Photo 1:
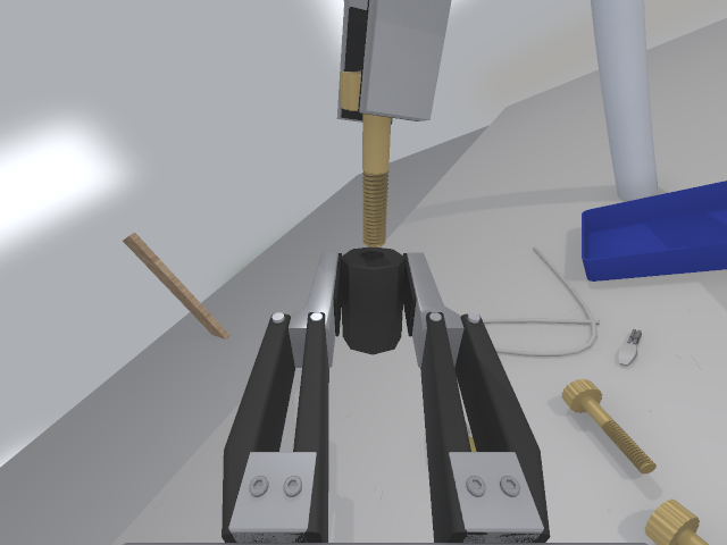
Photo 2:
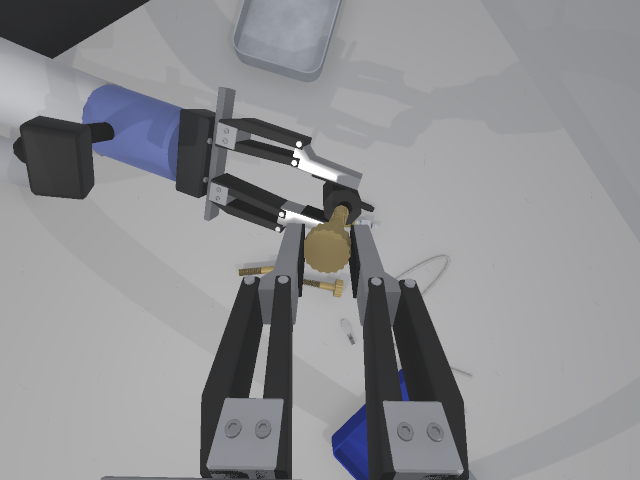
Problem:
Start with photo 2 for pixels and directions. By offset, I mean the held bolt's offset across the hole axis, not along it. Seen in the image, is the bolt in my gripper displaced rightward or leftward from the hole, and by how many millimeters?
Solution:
Leftward, 2.9 mm

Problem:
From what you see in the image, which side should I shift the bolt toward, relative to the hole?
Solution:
The right

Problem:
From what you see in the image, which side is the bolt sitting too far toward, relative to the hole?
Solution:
The left

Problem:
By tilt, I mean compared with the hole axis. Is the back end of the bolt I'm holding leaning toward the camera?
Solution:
Yes.

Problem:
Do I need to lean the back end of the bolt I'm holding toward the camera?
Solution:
No.

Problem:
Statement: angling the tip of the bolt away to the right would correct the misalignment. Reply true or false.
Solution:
false

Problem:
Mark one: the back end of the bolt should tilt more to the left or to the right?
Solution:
right
